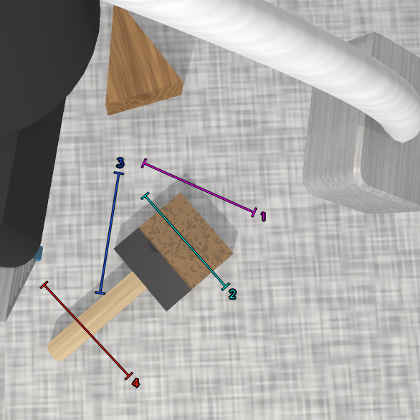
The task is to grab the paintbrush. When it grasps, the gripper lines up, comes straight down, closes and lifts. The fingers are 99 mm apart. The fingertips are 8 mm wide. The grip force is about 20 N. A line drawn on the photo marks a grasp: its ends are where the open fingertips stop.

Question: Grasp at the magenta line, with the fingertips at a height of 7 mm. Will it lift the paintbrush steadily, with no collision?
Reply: No.
